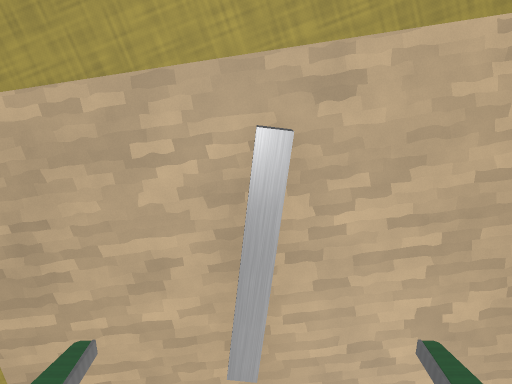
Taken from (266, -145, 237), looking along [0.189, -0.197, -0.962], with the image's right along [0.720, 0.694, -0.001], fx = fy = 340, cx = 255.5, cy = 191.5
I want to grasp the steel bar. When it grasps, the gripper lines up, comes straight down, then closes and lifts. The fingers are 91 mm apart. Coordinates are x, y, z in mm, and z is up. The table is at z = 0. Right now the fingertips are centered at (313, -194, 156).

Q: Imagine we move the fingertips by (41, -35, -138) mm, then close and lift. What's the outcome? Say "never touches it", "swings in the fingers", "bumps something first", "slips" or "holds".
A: never touches it
